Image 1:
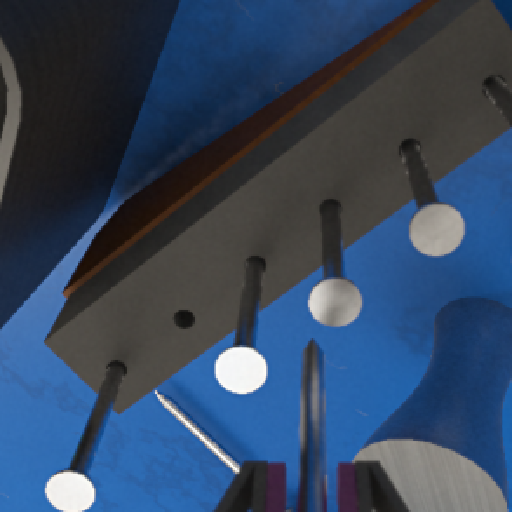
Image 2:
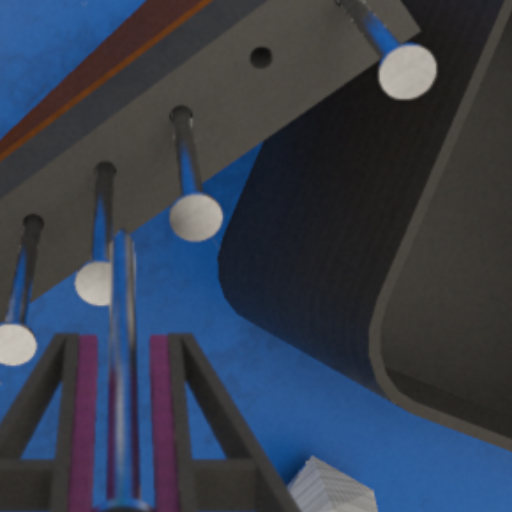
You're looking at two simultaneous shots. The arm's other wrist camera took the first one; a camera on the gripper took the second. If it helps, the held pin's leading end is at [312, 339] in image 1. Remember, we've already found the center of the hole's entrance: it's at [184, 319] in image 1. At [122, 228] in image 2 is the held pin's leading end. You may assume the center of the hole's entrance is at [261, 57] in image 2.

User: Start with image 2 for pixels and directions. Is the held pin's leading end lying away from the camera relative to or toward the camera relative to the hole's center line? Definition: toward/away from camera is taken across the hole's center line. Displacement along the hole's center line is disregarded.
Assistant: Away
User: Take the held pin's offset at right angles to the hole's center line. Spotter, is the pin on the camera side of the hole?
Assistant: No
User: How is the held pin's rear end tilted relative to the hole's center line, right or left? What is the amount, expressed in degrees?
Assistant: Right, 0.3°
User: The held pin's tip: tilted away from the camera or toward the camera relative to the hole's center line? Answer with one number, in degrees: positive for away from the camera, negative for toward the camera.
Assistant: 0.6
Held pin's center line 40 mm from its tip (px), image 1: [312, 493]
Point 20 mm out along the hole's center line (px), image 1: [171, 366]
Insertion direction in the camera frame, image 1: [0.00, -0.44, 0.90]
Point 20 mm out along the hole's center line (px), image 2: [276, 95]
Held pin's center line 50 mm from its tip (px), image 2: [123, 437]
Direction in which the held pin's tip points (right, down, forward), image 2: [0.00, -0.43, 0.90]
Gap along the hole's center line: 39 mm
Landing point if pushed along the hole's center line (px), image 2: [122, 133]
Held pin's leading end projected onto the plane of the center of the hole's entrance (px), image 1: [312, 248]
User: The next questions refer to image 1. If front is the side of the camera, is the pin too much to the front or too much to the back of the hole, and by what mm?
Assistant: Too much to the front, 19 mm.
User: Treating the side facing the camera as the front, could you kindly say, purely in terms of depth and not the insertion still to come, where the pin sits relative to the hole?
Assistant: In front of it
